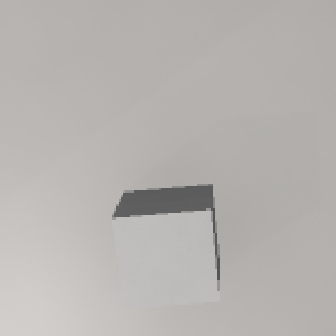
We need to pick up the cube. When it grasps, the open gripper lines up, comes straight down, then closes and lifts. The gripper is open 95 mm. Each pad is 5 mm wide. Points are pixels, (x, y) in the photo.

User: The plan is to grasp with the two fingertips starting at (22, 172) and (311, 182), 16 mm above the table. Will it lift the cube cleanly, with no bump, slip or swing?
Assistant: No.
